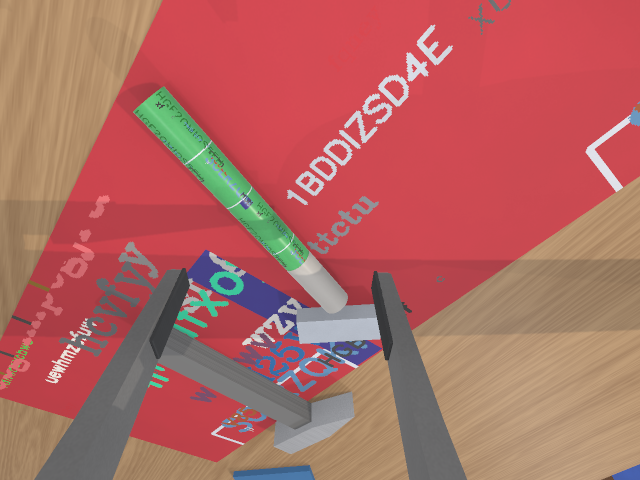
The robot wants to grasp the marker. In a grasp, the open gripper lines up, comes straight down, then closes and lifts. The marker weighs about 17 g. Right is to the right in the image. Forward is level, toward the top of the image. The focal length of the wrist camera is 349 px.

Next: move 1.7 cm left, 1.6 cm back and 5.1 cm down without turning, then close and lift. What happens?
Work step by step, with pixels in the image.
Open fingertips: (189, 234) and (324, 237)
Their height above the table: 0.4 cm
Way in: clear.
The fingers overlap it by 1.3 cm from their tips.
Width at the pads: 2.3 cm
Once gripped, the pads press on it head-on.
Weight: about 17 g
Center of mass: (261, 221), 1.5 cm horizontally from the middle of where it's gripped
The pads can hold that.
Answer: It's held firmly, and lifts cleanly.

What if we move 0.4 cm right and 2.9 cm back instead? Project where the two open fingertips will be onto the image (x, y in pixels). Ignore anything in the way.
(212, 326) and (376, 327)

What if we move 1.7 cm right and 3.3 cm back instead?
(243, 331) and (403, 333)

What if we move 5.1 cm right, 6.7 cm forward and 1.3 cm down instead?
(322, 81) and (550, 89)

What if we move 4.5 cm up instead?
(142, 383) and (393, 384)
